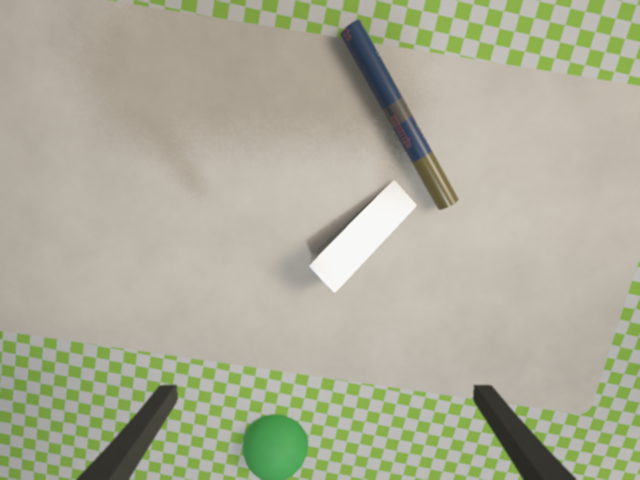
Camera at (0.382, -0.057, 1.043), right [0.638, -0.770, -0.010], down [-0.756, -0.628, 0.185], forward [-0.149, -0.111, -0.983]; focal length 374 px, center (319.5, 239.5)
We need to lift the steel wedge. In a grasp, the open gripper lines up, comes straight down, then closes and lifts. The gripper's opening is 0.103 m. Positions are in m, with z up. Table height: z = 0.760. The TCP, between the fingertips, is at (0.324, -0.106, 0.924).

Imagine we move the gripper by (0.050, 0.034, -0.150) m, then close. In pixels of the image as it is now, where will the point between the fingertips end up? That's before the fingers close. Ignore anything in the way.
(333, 192)

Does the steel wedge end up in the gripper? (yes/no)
no

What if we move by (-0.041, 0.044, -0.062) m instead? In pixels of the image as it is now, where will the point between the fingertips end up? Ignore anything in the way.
(207, 326)

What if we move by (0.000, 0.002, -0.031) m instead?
(321, 347)
